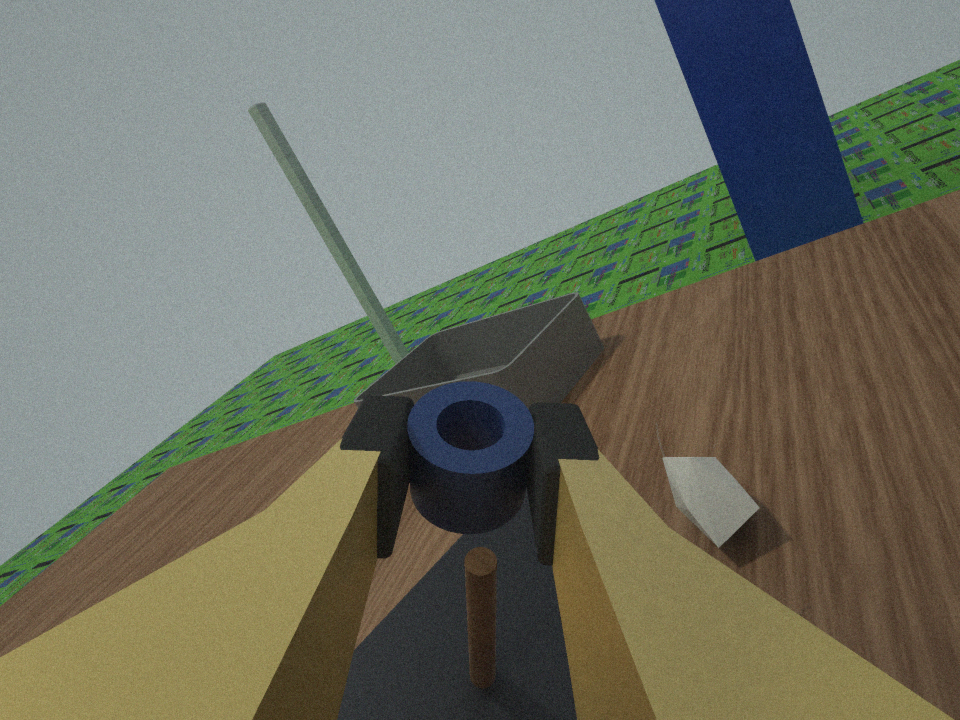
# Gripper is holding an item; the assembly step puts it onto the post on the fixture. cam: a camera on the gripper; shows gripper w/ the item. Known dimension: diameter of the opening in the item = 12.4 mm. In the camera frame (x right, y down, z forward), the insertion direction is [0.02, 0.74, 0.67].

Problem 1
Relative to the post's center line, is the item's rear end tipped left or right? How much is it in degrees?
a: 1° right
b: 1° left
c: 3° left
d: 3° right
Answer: d
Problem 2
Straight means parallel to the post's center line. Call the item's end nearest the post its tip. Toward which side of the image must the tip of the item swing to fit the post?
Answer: Right
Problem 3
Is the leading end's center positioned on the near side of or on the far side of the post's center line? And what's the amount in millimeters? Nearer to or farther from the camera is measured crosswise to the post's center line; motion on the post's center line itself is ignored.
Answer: near side, 0.2 mm
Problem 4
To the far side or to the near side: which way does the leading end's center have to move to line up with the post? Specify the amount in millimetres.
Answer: far side, 0.2 mm
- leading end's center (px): (467, 486)
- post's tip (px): (480, 561)
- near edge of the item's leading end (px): (468, 535)
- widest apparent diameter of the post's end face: 32 px
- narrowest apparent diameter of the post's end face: 28 px
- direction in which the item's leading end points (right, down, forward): [-0.04, 0.75, 0.66]
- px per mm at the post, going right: 4.5
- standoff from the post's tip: 27.0 mm
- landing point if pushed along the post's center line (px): (470, 562)
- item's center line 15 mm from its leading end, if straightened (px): (466, 434)
